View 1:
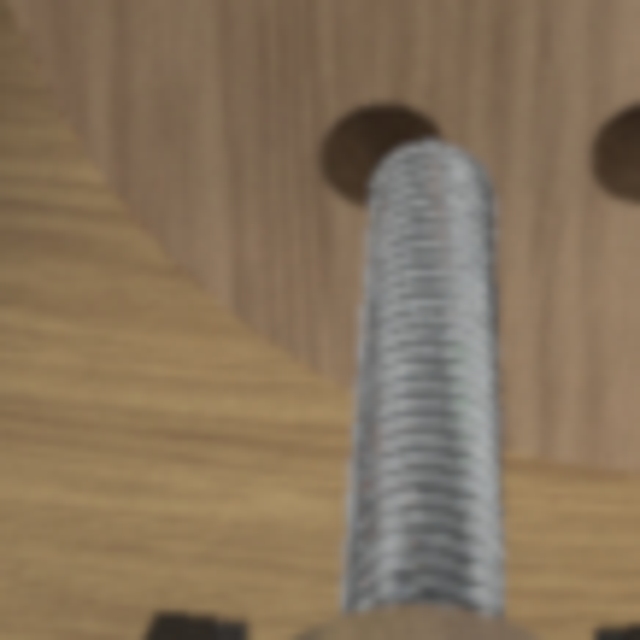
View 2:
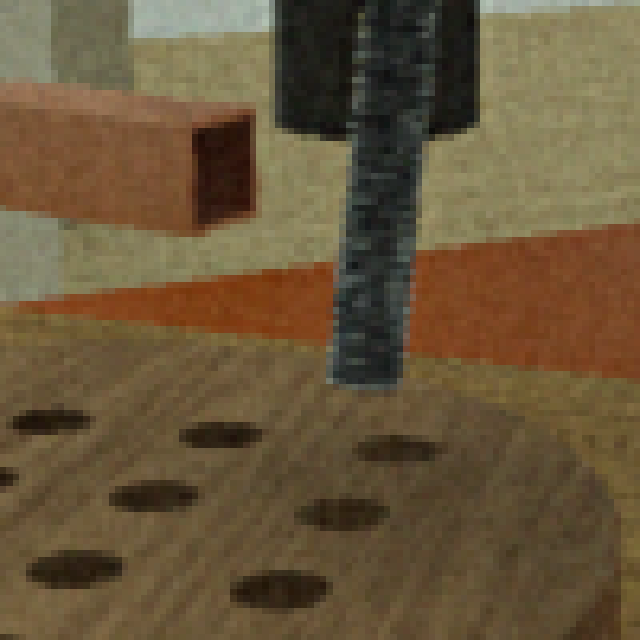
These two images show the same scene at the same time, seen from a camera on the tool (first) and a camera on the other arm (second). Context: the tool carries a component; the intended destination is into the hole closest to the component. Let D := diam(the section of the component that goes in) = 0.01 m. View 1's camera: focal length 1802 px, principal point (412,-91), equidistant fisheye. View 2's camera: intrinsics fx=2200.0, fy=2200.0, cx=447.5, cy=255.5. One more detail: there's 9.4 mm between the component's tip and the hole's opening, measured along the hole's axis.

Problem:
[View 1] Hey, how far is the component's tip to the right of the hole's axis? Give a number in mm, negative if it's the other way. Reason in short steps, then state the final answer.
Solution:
Tip at (433,191), hole at (383,157)
Gap along the axis ≈ 9.4 mm
Pushed straight in, it lands at (423,129)
Its miss has a component of 43.4 px right
Scale that way ≈ 11.85 px/mm
Offset = 43.4 / 11.85 = 3.7 mm
Answer: 3.7

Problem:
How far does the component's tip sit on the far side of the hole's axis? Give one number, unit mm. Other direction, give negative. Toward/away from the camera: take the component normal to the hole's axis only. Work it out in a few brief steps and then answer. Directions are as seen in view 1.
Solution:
View 1: tip at (433,191), hole at (383,157)
View 2: tip at (364,382), hole at (395,449)
Let g be the gap along the axis, d the offset away from view 1's camera, and s the offset to the right in view 1
s ≈ 3.7 mm
In view 1 it looks 3.1 mm out along the axis: 0.54 g + 0.84 d - 0.02 s = 3.1
In view 2 it looks 8.3 mm out along the axis: 0.95 g + 0.32 d + 0.04 s = 8.3
Solving: g = 9.3 mm, d = -2.2 mm
Answer: -2.2

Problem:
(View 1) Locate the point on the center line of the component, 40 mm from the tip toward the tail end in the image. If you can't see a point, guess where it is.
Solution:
(424,547)

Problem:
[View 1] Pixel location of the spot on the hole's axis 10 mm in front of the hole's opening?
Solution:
(391,224)

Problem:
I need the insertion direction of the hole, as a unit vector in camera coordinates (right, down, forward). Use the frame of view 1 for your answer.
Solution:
[-0.08, -0.41, 0.91]

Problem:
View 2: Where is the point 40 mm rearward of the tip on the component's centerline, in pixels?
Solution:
(395,62)

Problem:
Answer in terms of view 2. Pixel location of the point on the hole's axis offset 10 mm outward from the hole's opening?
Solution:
(395,373)

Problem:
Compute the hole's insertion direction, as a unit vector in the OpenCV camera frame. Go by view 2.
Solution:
[0.00, 0.97, 0.24]

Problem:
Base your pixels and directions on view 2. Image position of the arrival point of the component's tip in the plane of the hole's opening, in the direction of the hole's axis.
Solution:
(364,454)
